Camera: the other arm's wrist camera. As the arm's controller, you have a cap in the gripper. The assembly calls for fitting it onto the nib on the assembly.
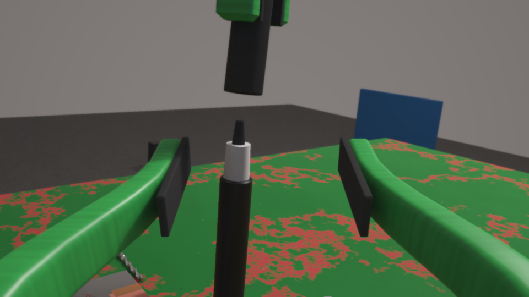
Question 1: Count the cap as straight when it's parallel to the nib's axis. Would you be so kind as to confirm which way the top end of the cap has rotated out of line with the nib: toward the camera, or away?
Away

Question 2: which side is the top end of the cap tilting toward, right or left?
right

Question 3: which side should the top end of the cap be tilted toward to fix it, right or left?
left

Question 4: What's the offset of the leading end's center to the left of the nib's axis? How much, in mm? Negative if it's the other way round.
-0.5

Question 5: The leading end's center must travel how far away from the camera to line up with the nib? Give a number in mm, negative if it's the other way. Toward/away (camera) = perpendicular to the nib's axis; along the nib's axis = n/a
-2.2
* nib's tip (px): [239, 120]
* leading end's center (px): [243, 93]
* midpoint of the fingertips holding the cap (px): [254, 23]
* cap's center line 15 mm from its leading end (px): [247, 51]
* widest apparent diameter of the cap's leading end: 39 px
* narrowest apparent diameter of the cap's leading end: 3 px
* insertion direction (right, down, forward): [-0.08, 0.97, 0.24]
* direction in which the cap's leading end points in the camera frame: [-0.11, 0.99, 0.05]
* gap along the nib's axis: 9.8 mm
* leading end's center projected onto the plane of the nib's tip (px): [241, 119]
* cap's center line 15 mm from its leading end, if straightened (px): [245, 50]
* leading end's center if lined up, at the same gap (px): [241, 93]
